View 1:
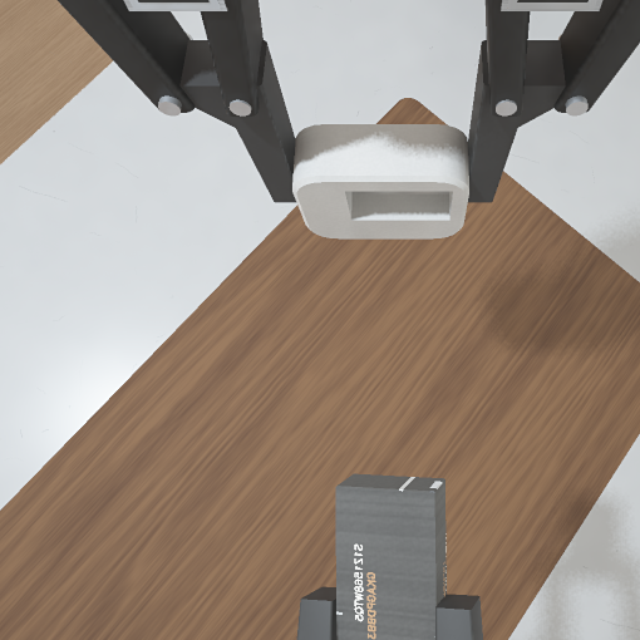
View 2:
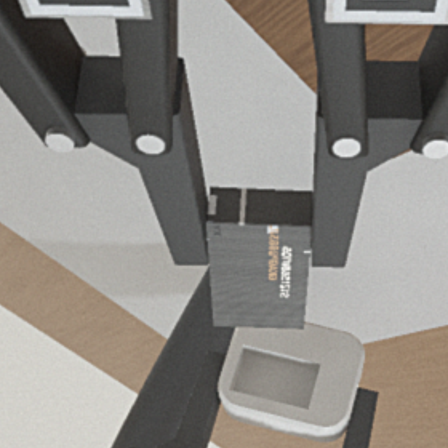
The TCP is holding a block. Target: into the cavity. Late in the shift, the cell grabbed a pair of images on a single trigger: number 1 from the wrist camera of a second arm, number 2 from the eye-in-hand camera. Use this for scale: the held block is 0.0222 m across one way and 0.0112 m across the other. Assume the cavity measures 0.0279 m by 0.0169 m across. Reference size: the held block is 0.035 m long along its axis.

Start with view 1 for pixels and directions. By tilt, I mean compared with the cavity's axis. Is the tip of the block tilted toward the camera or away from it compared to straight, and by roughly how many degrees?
Toward the camera, 16°
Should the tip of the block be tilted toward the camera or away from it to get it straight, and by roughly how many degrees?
Away from the camera, 16°
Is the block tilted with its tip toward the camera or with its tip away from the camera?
It's tilted 16° with its tip toward the camera.
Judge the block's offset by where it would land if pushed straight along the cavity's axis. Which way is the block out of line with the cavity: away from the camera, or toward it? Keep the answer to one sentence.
It is out of line toward the camera.
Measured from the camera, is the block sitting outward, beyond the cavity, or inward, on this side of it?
Inward
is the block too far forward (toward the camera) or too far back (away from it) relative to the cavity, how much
too far forward, 7.4 mm
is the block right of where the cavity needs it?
no
